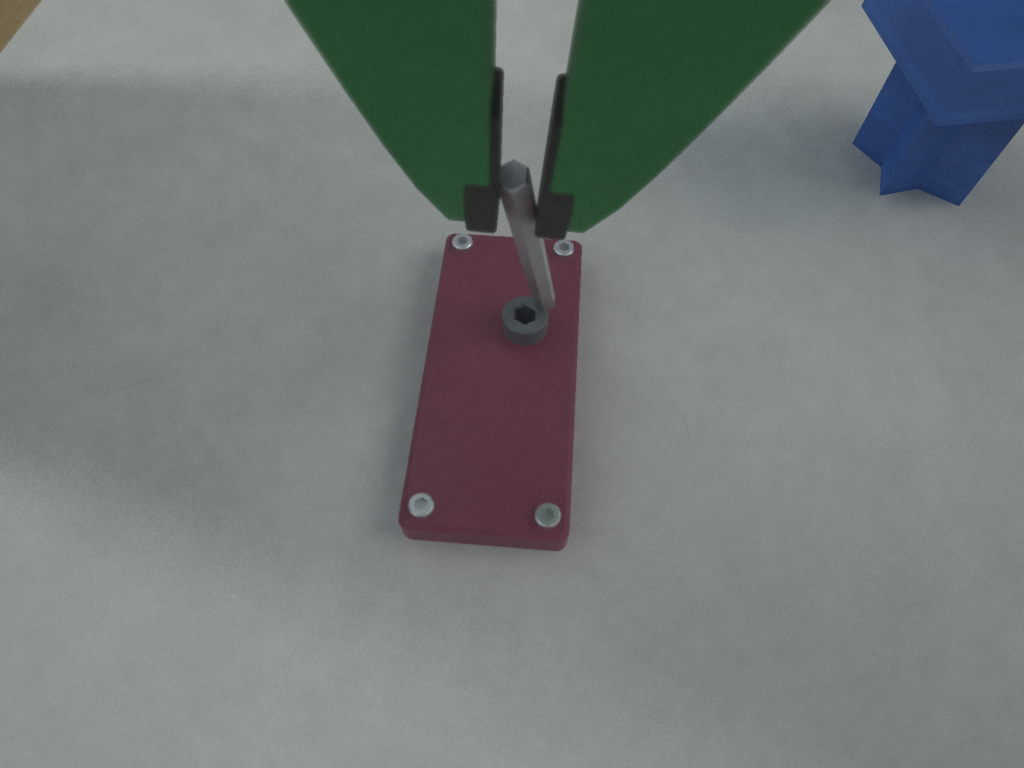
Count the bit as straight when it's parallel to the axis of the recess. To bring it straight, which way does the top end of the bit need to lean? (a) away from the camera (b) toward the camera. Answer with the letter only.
a

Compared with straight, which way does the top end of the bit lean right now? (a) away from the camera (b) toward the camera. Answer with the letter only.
b

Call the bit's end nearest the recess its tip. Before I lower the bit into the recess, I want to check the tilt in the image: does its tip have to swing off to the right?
No

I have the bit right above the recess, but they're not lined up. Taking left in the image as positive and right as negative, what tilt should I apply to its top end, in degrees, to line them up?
-5°

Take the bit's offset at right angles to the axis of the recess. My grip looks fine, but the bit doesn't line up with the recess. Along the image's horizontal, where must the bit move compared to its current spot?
To the left of it.

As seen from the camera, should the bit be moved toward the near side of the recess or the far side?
near
